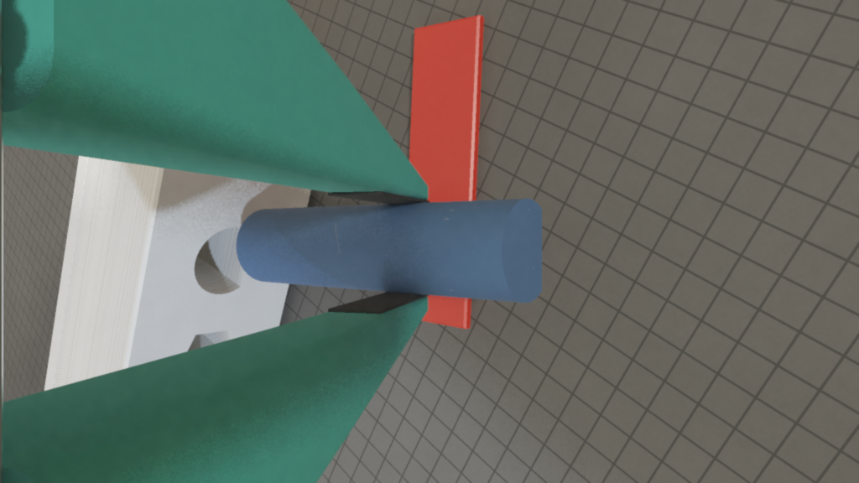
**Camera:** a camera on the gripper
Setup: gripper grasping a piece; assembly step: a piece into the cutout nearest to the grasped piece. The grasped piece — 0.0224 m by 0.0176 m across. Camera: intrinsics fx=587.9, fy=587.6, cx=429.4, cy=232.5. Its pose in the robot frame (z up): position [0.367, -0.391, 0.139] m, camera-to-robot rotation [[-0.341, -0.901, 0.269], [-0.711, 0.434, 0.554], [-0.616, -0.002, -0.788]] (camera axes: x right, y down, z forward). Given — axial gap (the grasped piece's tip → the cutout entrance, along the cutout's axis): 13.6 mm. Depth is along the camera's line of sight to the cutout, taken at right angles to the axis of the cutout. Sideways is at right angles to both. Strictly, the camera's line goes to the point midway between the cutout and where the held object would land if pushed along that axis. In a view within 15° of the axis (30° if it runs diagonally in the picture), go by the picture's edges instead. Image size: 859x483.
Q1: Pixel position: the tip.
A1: (267,245)

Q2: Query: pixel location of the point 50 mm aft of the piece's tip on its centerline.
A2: (391,247)

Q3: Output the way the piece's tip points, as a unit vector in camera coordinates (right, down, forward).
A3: [-0.79, 0.00, 0.61]

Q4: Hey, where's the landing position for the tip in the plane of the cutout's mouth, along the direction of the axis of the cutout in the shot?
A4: (243,230)

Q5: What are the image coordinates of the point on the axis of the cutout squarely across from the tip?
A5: (252,277)

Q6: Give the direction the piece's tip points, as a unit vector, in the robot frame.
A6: [0.43, 0.90, 0.01]

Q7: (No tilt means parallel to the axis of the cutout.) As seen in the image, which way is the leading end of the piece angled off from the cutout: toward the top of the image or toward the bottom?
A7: bottom

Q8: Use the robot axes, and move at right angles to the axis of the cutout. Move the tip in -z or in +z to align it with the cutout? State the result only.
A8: +z

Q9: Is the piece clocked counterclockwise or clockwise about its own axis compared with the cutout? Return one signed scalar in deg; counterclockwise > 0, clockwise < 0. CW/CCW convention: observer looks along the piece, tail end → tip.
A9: 0

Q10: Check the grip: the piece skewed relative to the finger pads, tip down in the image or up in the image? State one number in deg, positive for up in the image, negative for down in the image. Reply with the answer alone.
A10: 0

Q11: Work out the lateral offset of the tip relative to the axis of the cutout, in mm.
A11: 10.9 mm
